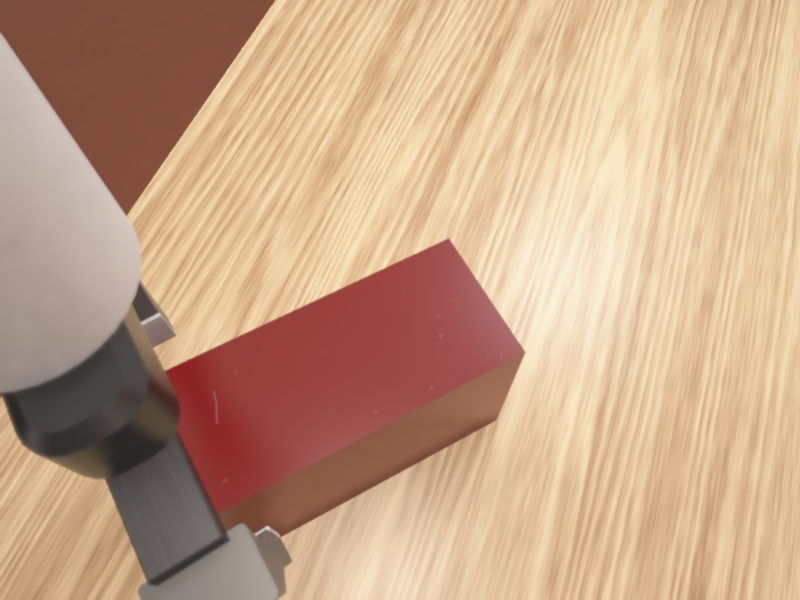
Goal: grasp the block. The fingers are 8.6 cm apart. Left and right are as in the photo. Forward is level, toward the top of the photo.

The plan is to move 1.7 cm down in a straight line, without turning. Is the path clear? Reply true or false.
true
